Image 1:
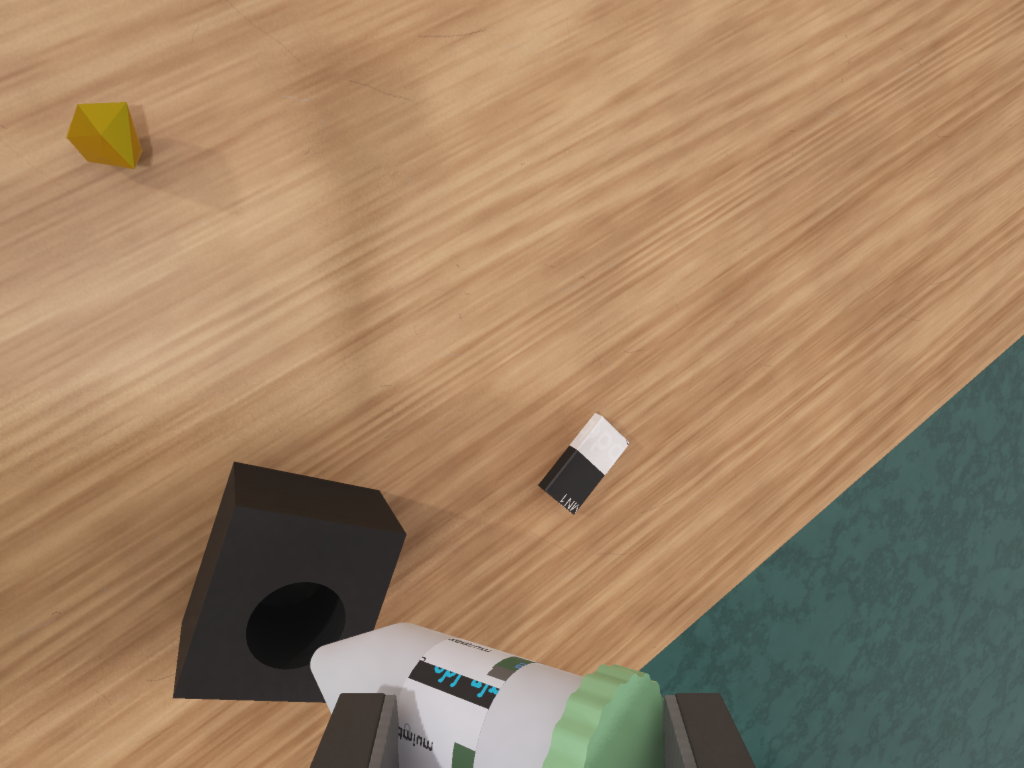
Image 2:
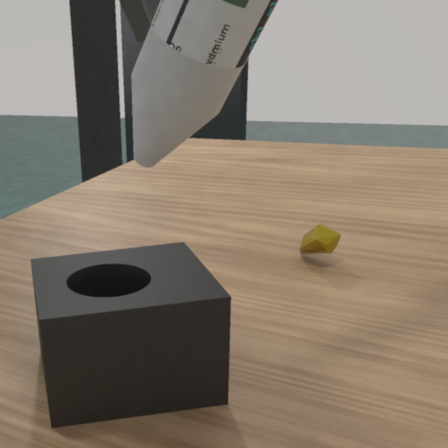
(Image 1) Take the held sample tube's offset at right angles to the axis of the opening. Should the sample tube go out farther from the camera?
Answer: Yes

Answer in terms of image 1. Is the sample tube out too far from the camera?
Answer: No

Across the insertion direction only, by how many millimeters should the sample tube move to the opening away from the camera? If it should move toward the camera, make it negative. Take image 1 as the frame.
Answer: +13.4 mm

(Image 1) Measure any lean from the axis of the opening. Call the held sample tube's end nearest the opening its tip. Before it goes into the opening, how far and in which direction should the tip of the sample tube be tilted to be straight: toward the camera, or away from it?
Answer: 7° toward the camera

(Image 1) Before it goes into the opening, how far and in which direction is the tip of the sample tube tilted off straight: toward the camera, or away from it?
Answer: 7° away from the camera

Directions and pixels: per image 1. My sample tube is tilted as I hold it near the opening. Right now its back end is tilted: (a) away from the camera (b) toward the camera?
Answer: b

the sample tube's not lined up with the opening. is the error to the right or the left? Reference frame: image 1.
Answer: to the right

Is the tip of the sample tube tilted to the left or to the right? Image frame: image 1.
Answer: The tip is tilted to the left.
